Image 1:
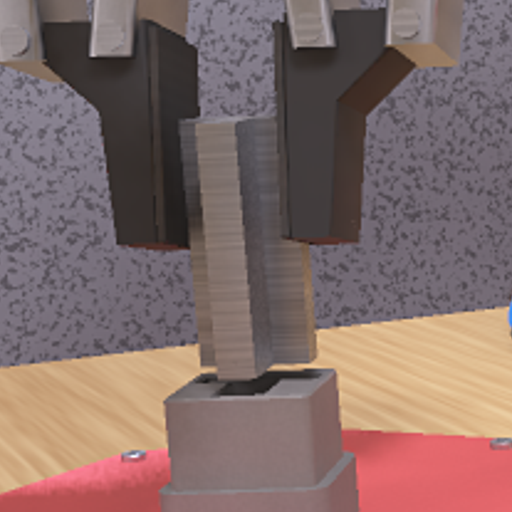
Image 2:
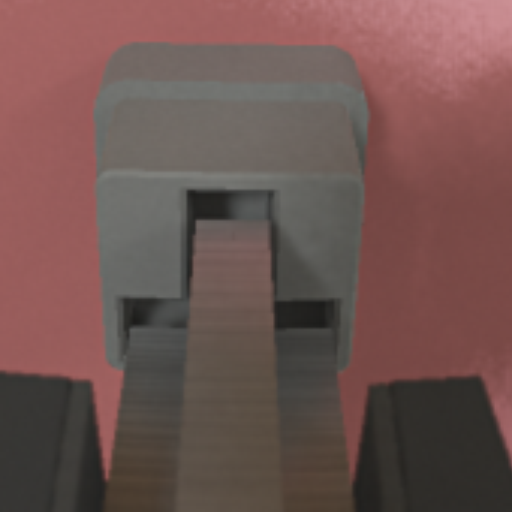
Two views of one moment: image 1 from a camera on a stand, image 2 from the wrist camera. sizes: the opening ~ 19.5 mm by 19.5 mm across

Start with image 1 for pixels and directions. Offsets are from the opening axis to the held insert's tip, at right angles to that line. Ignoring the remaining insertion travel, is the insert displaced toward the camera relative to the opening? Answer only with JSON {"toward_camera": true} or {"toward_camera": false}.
{"toward_camera": false}

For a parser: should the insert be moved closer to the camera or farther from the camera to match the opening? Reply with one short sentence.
It should be moved closer to the camera.

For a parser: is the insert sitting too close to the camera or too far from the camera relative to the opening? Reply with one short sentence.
It is too far from the camera.
